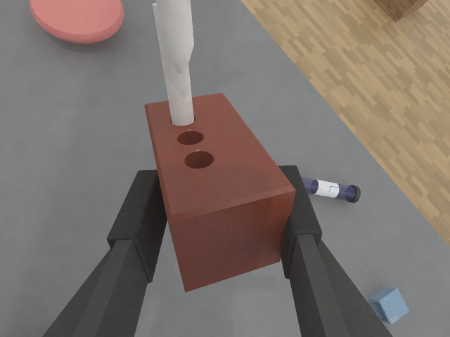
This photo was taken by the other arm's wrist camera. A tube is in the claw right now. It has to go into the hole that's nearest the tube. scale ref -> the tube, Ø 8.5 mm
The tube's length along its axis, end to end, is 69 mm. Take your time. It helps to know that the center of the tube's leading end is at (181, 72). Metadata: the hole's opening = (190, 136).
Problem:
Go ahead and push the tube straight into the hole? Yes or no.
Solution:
Yes. It's lined up and straight, so push it straight in.
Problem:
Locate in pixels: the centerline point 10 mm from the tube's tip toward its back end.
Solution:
(177, 35)
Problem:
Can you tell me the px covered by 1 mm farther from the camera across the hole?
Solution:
1.6
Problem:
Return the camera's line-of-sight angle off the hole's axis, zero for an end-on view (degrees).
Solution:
57
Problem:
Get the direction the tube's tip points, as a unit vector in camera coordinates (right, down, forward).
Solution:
[0.00, 0.76, 0.65]
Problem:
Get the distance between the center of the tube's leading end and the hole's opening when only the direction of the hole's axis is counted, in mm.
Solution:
22.3
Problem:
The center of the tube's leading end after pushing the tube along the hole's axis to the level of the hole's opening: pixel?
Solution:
(189, 136)
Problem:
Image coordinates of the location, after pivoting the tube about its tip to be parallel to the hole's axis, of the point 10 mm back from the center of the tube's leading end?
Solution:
(177, 35)
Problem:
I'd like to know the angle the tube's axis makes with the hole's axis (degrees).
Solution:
0
